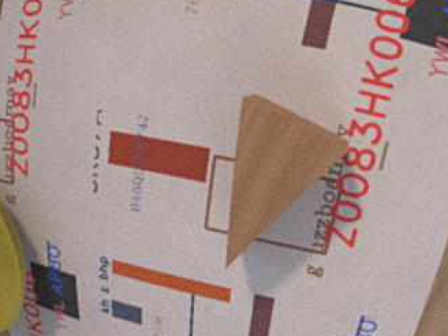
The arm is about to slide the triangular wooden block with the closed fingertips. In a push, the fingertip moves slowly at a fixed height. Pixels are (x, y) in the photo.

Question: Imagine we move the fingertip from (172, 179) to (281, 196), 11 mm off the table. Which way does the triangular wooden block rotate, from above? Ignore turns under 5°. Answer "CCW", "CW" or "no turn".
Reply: CCW
